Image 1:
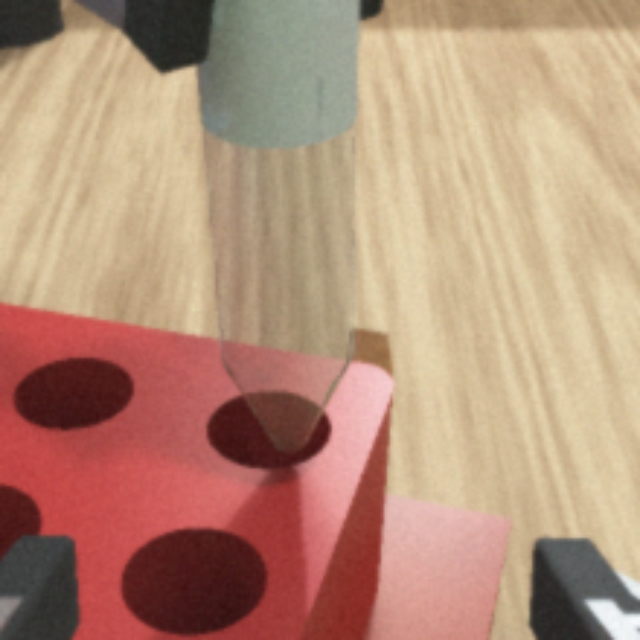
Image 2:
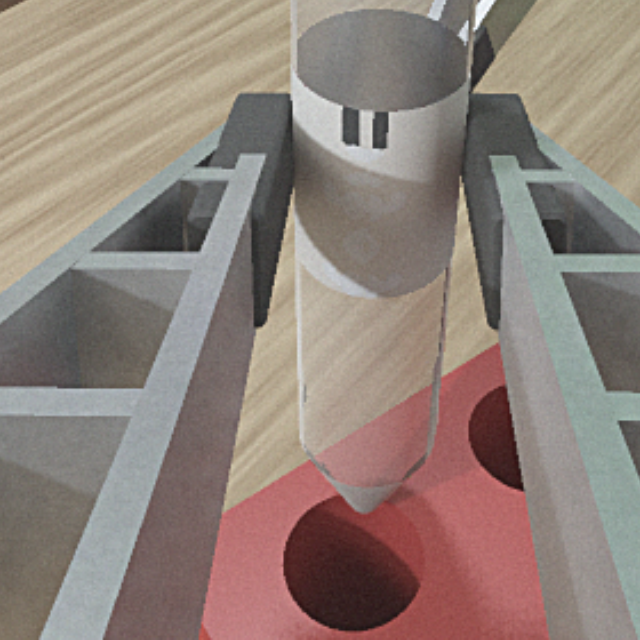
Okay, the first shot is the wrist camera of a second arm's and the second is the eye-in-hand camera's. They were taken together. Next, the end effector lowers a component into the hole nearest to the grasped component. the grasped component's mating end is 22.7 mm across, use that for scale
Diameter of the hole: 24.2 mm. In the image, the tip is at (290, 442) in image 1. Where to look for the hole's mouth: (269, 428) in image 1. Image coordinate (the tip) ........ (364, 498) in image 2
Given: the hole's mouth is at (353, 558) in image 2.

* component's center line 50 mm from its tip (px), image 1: (281, 194)
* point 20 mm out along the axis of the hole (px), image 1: (267, 341)
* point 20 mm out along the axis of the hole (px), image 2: (352, 488)
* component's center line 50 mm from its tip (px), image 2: (372, 300)
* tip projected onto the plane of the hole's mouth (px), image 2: (364, 509)
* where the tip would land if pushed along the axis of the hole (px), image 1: (290, 455)
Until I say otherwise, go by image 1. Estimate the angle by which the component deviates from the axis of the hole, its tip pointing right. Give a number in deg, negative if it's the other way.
1
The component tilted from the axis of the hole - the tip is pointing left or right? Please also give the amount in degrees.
right, 1°
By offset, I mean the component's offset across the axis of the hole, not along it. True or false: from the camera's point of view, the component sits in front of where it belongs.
True
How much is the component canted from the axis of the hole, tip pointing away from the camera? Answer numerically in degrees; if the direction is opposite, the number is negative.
1
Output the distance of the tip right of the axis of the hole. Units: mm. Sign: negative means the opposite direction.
4
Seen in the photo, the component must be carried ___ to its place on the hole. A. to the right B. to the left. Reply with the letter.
B
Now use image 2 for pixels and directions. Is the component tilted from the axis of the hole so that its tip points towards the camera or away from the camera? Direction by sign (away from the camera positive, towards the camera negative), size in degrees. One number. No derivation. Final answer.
0
